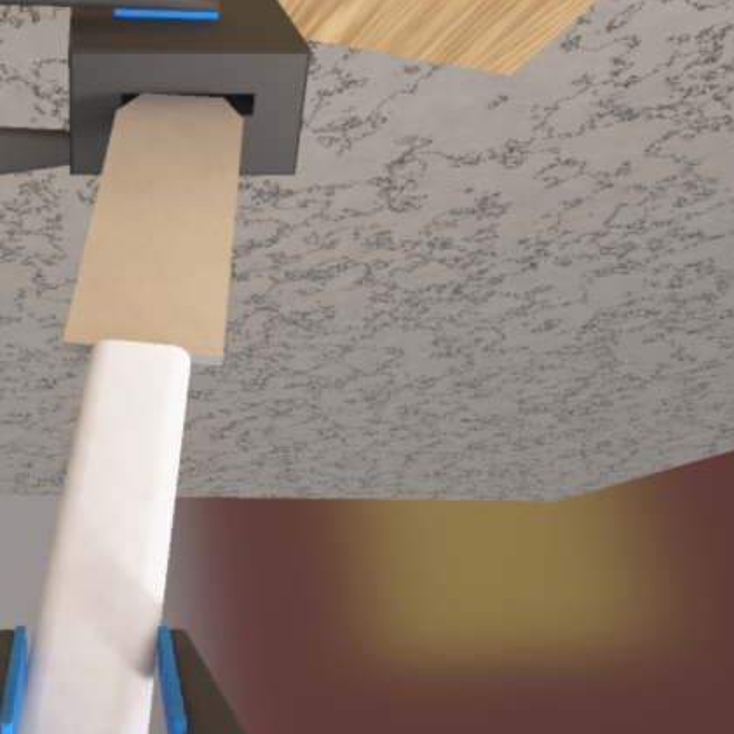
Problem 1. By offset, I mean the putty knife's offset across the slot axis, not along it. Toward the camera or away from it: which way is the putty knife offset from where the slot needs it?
Toward

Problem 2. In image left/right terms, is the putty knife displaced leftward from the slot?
Yes

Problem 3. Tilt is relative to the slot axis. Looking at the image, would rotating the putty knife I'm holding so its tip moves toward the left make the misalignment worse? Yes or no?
No

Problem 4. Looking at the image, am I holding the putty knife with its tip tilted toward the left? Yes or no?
No

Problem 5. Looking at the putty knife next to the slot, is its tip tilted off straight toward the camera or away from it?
Its tip is tilted off toward the camera.

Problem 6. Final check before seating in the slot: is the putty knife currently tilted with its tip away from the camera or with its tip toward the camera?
It is tilted with its tip 12° toward the camera.

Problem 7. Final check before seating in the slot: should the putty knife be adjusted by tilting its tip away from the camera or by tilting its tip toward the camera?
It should be adjusted by tilting its tip 12° away from the camera.
